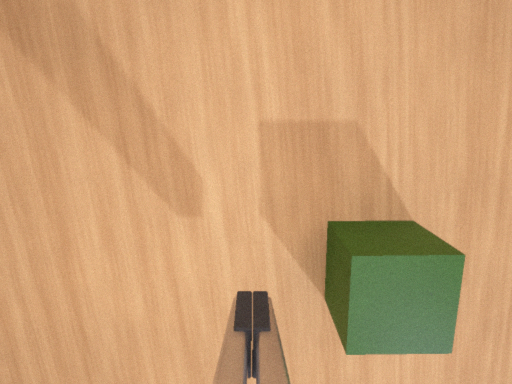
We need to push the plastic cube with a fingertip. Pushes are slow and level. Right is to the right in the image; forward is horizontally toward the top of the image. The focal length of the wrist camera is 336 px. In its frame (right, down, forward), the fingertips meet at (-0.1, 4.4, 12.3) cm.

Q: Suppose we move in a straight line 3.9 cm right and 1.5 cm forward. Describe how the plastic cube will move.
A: It slides, and turns clockwise by about 10° (seen from above).

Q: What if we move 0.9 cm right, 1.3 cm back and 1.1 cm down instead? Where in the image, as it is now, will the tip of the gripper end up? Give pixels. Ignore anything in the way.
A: (273, 325)

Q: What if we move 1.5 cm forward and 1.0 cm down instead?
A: (252, 263)

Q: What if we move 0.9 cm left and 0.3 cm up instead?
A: (226, 317)

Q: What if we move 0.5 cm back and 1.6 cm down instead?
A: (252, 301)
